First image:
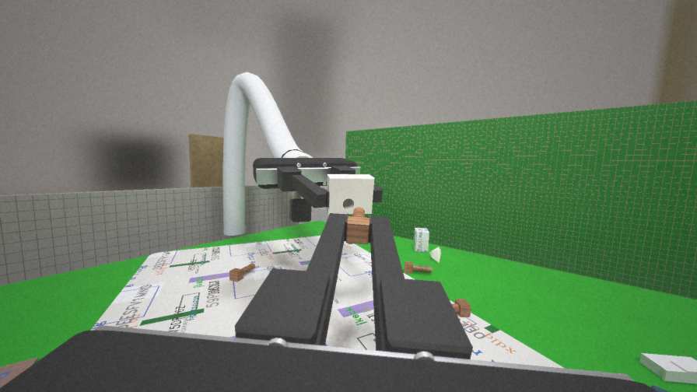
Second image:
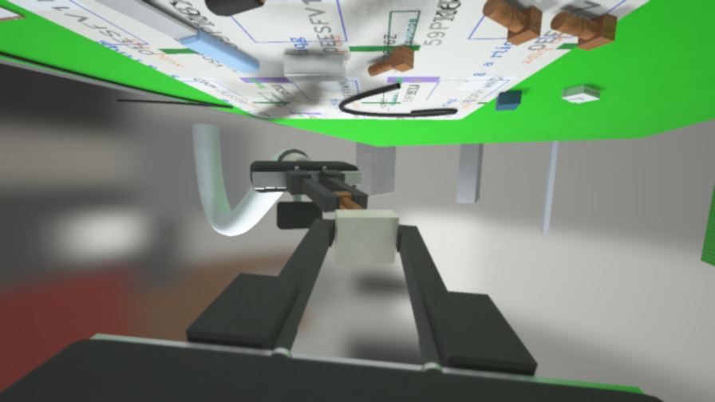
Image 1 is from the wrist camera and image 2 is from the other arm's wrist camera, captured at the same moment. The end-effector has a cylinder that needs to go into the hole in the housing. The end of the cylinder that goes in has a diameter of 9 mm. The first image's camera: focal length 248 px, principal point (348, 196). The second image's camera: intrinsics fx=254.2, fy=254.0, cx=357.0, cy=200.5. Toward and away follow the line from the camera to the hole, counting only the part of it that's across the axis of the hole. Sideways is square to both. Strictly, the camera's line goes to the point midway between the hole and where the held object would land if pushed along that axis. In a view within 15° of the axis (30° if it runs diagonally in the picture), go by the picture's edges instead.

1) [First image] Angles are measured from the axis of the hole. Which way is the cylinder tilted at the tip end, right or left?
Right
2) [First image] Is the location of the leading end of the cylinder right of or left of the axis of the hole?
right
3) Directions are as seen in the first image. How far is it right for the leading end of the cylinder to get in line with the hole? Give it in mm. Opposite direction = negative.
-4
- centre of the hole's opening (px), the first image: (348, 204)
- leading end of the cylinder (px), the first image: (359, 212)
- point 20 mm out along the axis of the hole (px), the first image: (353, 211)
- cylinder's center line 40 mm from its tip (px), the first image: (357, 233)
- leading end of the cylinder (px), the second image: (359, 212)
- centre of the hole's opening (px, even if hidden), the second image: (359, 222)
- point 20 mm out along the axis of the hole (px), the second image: (354, 213)
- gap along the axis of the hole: 22 mm
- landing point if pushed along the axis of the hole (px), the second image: (365, 222)
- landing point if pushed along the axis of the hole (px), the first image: (352, 203)
